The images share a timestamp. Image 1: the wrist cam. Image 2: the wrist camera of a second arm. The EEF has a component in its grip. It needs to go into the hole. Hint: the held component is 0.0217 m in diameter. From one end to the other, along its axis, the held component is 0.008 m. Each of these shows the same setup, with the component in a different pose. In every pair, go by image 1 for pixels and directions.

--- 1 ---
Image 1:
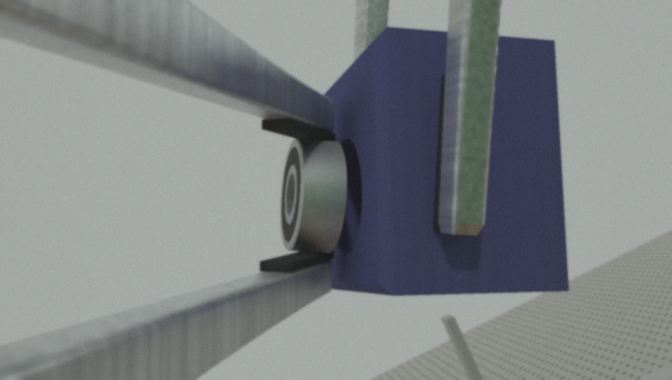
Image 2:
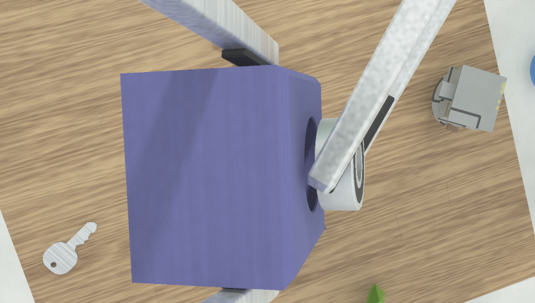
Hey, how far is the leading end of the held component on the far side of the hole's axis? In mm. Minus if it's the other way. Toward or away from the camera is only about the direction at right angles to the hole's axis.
-0.1
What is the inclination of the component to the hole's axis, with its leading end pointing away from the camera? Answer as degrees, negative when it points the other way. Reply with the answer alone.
0
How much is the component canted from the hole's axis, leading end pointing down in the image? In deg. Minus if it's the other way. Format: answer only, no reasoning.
3
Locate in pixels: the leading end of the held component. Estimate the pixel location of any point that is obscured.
(331, 197)
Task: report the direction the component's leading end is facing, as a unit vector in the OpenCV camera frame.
[0.96, 0.07, 0.25]

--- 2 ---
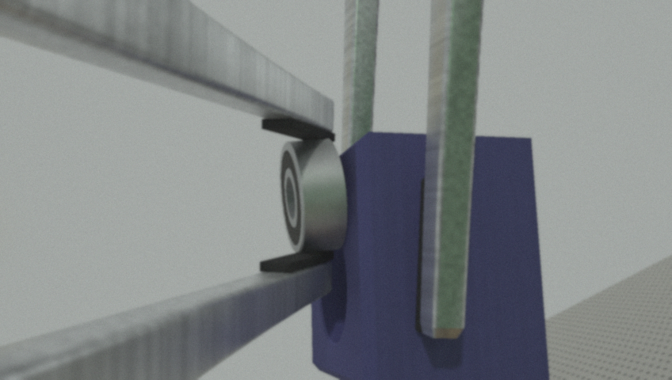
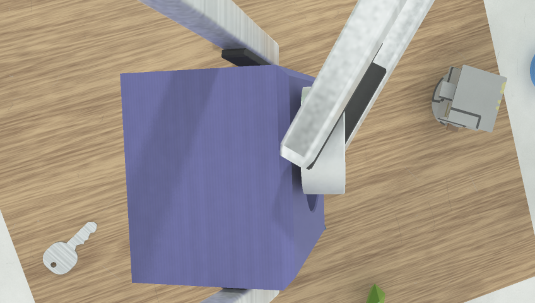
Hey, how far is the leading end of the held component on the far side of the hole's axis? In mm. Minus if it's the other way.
-5.3
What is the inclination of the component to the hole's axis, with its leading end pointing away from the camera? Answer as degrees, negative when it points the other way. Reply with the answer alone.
-1
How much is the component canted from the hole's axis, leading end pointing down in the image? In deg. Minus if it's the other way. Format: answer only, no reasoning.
-6
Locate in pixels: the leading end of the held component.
(331, 193)
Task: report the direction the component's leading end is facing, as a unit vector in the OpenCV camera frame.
[0.96, -0.10, 0.25]

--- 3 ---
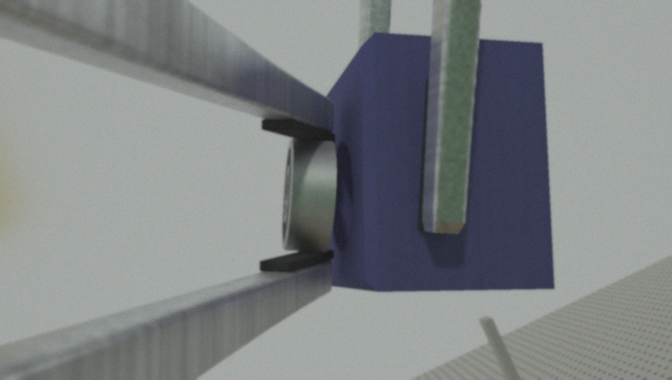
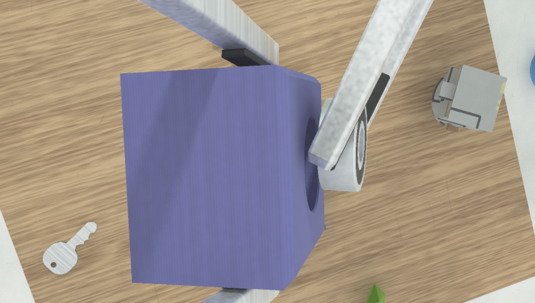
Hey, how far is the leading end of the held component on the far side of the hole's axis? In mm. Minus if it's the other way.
-4.8
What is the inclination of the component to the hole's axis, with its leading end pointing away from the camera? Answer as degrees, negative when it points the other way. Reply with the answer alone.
-4
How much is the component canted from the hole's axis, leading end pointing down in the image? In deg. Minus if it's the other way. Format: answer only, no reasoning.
3
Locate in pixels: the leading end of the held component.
(328, 196)
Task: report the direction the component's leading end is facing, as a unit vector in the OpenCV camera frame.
[0.99, 0.07, 0.13]

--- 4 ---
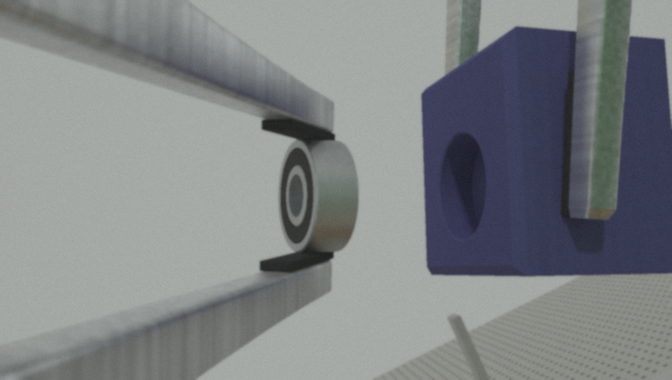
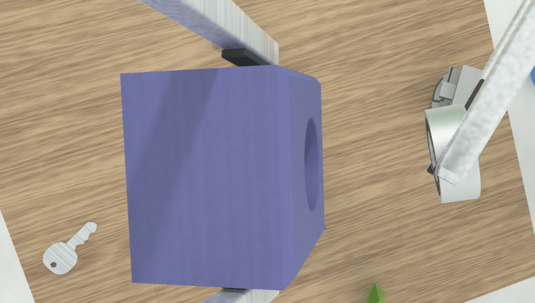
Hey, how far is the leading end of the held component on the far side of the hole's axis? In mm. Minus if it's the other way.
-1.6
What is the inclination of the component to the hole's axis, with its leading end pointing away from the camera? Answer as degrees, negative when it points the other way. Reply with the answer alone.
9
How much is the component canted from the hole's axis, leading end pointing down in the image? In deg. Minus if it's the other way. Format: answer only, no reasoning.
0
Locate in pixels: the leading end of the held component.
(335, 196)
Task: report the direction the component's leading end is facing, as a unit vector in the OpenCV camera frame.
[0.92, 0.01, 0.40]

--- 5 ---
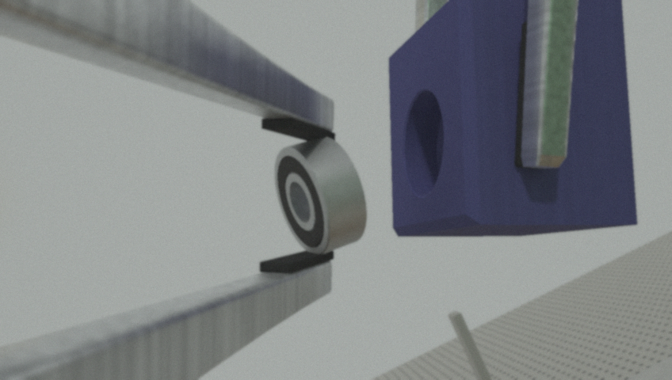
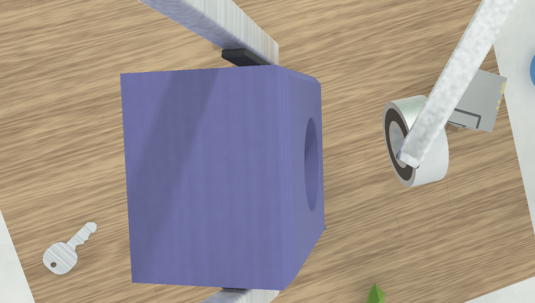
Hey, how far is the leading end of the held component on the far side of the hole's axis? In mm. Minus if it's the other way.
-5.3
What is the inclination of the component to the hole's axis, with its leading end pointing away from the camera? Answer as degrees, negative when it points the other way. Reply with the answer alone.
14
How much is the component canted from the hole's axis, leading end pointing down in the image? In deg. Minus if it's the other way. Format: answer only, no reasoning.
-17
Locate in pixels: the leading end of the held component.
(336, 190)
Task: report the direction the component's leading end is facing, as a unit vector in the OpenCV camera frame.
[0.85, -0.28, 0.44]
